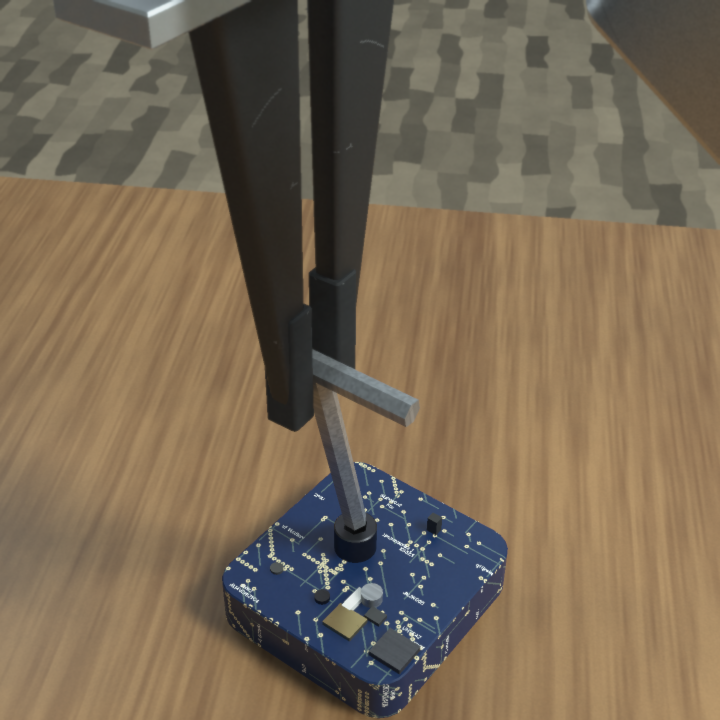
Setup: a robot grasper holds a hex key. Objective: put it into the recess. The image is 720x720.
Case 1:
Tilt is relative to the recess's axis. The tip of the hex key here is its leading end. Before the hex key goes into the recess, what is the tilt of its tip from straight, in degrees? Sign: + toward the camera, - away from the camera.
-15°
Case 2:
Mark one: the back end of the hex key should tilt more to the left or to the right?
right
